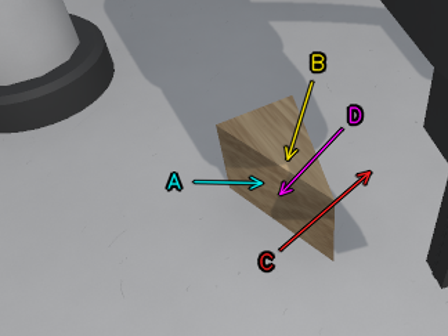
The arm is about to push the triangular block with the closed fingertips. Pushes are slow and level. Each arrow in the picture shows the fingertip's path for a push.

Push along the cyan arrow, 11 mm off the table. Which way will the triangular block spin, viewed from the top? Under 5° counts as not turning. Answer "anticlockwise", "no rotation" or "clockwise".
clockwise
